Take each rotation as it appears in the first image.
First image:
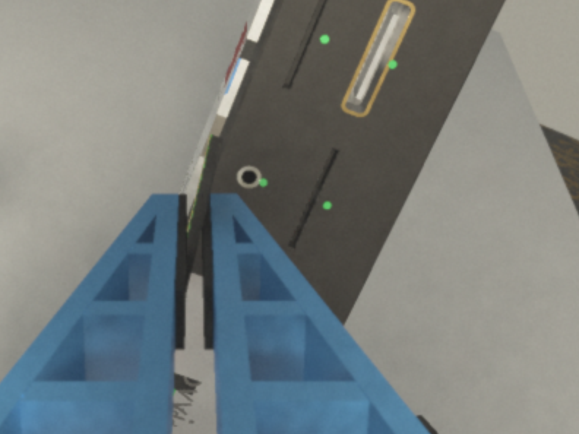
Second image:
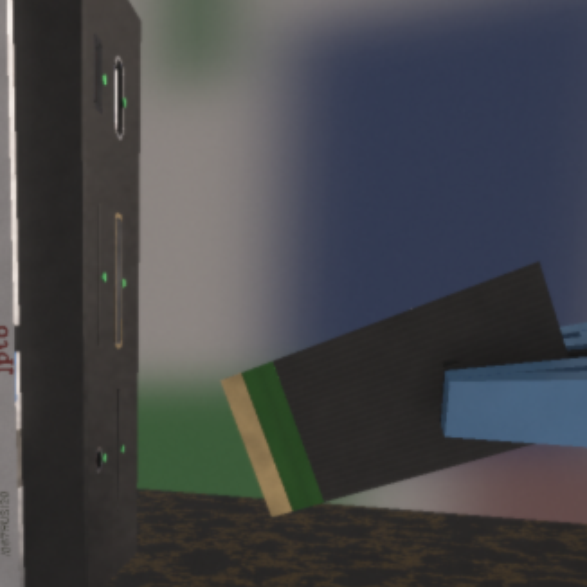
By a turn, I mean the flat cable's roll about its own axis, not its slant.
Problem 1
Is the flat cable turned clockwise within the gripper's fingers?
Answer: yes
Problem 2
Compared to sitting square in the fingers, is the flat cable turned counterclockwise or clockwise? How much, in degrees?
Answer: 13° clockwise
